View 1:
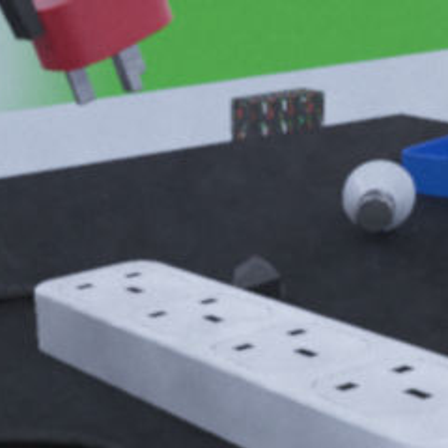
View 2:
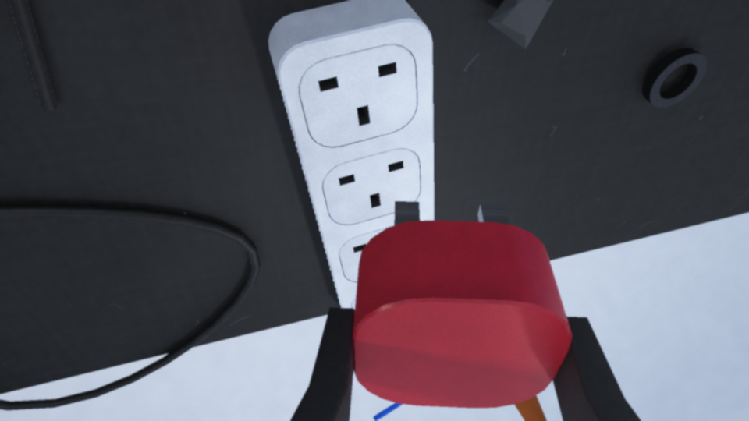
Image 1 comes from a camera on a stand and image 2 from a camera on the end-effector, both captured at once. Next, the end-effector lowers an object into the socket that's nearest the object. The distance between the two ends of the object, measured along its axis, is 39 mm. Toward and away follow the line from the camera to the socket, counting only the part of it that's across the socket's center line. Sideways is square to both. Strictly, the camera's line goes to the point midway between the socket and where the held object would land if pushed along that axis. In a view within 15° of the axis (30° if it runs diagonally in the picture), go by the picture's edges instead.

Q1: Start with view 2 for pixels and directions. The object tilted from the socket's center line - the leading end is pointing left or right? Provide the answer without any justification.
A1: right
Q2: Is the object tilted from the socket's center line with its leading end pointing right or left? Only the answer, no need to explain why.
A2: right
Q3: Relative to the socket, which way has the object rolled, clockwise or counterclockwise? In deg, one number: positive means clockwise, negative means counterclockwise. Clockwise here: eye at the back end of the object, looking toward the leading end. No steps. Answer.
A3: 7
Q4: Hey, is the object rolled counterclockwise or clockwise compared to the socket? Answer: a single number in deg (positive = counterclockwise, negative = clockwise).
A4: -7
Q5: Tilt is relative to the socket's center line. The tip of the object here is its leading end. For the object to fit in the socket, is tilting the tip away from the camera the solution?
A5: No
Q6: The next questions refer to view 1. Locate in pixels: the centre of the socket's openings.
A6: [123, 285]
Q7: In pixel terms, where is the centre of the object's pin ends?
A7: [124, 89]
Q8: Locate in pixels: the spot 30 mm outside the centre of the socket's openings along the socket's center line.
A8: [119, 206]
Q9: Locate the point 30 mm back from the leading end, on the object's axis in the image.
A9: [93, 8]
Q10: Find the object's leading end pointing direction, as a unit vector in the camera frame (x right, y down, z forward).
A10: [0.38, 0.81, 0.44]
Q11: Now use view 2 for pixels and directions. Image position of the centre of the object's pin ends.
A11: [444, 232]
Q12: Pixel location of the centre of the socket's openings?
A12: [361, 99]
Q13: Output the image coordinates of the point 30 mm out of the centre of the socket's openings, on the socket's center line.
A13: [385, 147]
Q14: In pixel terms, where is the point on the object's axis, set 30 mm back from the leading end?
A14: [453, 325]
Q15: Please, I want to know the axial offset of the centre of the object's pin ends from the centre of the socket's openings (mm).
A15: 71.0 mm
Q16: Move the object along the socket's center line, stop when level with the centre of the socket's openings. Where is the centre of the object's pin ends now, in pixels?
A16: [372, 96]
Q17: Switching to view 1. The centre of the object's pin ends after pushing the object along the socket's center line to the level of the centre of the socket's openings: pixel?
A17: [132, 283]
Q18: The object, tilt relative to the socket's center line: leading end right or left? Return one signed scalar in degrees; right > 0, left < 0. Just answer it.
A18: 18
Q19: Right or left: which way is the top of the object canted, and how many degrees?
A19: Left, 18 degrees
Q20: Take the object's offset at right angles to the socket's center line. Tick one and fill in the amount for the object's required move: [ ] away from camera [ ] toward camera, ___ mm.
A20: Toward camera, 2.3 mm
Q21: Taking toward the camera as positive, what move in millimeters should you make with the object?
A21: 2.3 mm
